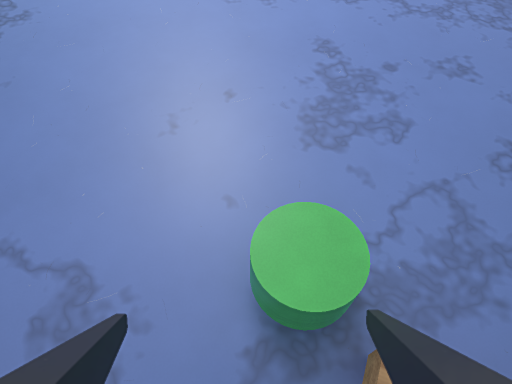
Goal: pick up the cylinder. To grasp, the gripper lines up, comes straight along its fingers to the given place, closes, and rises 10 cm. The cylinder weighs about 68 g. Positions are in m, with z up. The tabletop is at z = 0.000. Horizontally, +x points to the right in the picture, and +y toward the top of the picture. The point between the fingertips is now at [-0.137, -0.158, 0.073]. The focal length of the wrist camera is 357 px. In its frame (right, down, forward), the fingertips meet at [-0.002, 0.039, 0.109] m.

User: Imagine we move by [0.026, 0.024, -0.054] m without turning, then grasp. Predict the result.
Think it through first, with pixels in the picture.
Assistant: Open fingertips: [226, 300] and [381, 298]
Their height above the table: 0.018 m
Way in: clear.
The fingers overlap it by 0.015 m from their tips.
They meet a corner or a slope.
That's too steep for friction to hold.
Answer: It slips out as the fingers close.

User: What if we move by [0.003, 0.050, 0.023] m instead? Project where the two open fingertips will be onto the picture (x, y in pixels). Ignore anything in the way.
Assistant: [148, 145] and [366, 144]

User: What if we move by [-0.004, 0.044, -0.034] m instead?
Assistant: [159, 240] and [320, 239]

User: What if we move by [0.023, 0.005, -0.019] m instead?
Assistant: [209, 322] and [413, 319]

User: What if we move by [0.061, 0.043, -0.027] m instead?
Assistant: [305, 237] and [470, 235]
